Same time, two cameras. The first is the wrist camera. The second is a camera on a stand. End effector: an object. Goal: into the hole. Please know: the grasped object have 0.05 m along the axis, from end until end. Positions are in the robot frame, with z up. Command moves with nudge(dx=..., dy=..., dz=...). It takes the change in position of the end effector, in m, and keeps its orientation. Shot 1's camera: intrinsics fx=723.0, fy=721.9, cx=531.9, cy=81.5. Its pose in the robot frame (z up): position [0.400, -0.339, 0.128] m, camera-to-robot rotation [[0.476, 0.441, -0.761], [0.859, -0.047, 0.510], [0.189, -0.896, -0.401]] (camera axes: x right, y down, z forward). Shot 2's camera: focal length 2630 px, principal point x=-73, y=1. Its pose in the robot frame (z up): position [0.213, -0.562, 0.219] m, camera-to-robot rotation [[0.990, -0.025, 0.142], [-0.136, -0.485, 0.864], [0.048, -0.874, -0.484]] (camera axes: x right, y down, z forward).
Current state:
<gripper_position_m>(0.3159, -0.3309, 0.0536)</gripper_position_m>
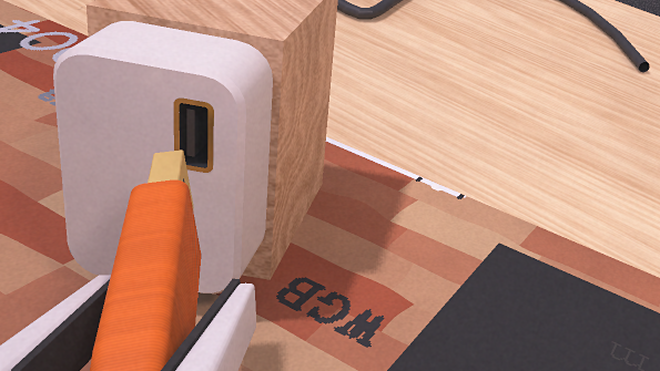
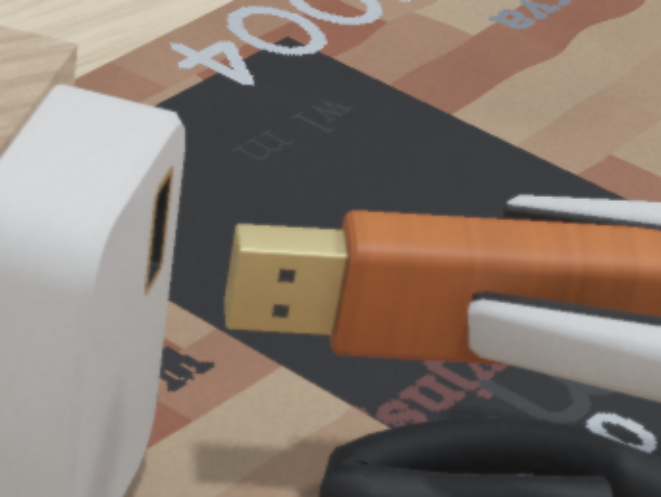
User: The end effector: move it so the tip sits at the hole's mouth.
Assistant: nudge(dx=-0.0077, dy=0.0038, dz=0.0039)
